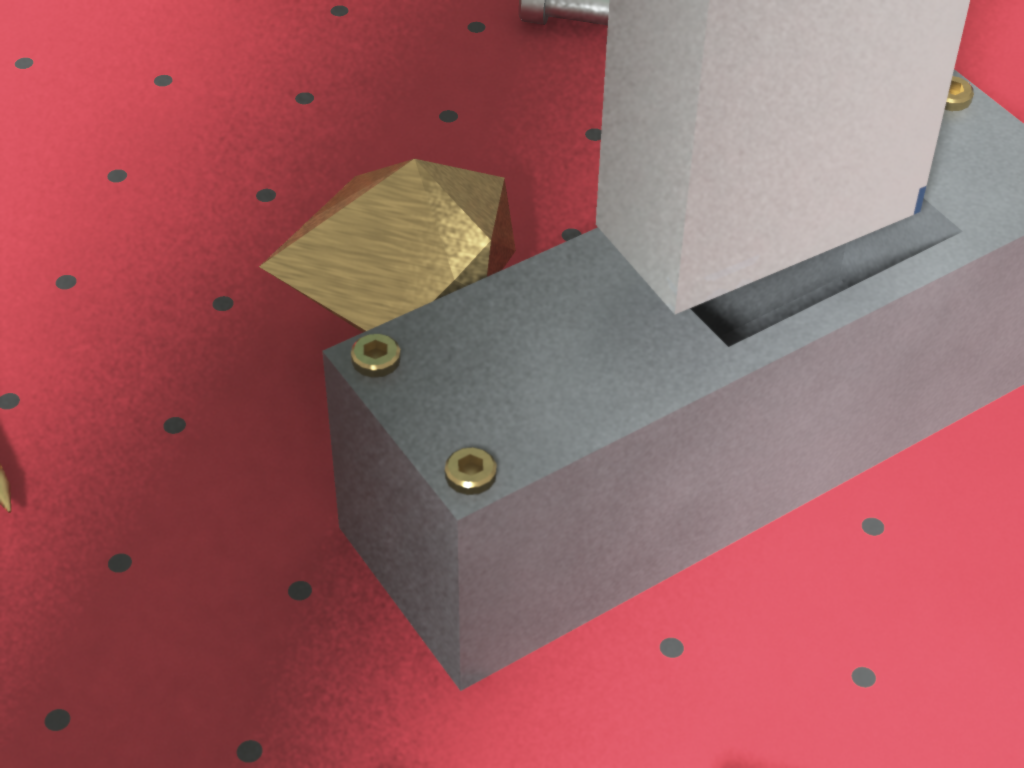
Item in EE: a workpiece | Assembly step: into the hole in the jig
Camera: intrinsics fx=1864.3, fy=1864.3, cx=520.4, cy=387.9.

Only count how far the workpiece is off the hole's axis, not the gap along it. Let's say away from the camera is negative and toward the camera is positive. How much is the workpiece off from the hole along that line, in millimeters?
+6.3 mm
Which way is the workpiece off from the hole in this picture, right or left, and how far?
Left, 6.5 mm
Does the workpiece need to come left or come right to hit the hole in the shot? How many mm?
Right, 6.5 mm
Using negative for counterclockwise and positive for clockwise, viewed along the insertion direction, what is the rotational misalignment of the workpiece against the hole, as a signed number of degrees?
+3°
